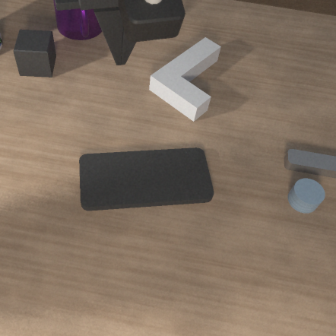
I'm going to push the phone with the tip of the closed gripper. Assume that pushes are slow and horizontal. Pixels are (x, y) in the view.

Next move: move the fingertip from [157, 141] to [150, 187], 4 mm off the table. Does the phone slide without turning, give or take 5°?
No
